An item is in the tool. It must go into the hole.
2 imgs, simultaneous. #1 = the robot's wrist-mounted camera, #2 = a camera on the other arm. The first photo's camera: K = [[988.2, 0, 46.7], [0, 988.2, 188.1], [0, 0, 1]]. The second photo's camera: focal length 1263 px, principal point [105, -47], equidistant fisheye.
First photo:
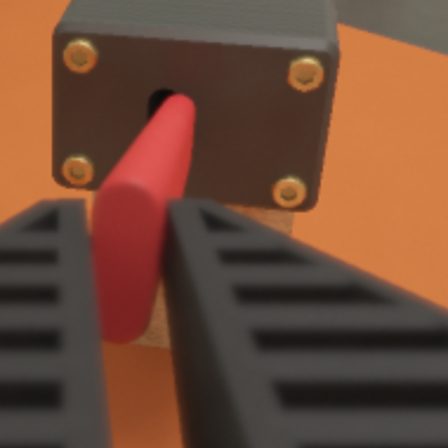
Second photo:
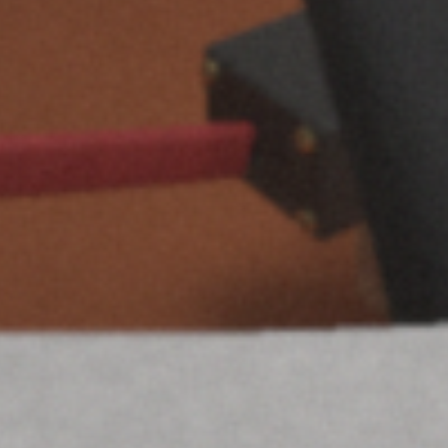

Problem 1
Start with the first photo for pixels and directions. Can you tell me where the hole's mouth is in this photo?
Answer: [163, 126]

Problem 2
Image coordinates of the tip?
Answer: [176, 136]

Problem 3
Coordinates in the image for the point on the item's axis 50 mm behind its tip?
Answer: [156, 181]

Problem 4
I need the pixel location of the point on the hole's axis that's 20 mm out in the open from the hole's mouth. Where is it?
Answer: [150, 179]

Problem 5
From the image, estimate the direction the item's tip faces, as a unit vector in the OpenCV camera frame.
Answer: [0.18, -0.17, 0.97]

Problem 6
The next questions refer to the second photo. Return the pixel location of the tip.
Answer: [243, 150]

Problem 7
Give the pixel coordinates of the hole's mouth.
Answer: [249, 140]

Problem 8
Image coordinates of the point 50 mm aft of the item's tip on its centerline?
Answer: [63, 163]

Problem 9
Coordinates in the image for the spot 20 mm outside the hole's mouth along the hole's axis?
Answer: [179, 170]

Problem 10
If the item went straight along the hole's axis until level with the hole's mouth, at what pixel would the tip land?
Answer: [256, 144]

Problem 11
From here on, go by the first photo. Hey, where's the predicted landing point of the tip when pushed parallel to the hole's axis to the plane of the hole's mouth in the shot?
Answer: [178, 127]

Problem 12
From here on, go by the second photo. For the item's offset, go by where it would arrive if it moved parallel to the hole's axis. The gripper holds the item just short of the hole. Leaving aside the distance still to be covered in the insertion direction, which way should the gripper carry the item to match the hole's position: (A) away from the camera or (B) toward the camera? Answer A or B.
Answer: A

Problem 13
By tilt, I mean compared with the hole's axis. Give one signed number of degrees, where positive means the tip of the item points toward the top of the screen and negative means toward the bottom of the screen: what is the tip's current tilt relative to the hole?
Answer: -14

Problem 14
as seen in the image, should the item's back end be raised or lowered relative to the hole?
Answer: it should be lowered.

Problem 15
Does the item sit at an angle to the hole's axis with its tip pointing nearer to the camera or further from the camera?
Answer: further

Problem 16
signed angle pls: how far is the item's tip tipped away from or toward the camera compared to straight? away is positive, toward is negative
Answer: +14°
